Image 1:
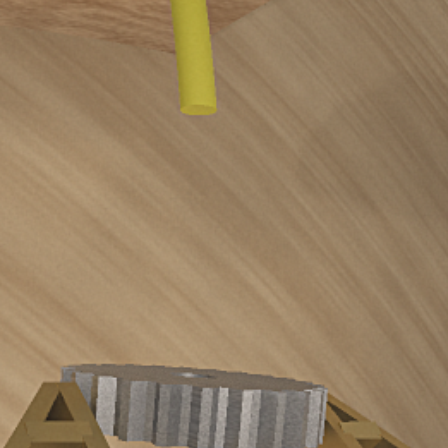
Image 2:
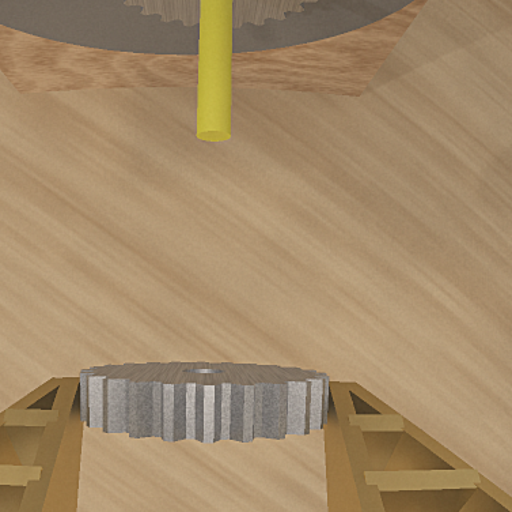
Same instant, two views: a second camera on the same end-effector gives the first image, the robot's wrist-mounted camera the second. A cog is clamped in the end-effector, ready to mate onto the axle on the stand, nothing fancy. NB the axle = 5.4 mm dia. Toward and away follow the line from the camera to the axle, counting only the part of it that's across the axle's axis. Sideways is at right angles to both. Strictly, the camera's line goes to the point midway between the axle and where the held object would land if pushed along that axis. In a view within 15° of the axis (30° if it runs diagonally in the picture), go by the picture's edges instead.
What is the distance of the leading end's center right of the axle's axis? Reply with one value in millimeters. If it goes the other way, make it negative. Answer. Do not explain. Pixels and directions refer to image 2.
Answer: -0.7
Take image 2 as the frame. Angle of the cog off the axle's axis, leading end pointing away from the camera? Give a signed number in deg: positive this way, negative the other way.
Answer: 0
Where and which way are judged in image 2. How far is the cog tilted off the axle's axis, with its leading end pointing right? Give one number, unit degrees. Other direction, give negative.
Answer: 0
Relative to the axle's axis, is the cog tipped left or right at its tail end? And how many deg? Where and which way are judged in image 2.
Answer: 0°
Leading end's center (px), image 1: (194, 375)
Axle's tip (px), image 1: (198, 110)
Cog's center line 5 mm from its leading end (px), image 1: (191, 411)
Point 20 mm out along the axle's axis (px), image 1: (203, 249)
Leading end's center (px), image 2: (204, 371)
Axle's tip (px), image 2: (213, 136)
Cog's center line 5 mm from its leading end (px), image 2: (203, 402)
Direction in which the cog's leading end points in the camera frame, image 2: [0.02, -0.99, -0.12]
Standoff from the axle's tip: 37.4 mm
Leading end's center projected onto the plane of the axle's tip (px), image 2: (208, 136)
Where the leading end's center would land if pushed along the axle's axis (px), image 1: (193, 109)
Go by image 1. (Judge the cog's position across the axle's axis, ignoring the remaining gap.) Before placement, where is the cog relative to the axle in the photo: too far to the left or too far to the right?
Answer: It's too far to the left.
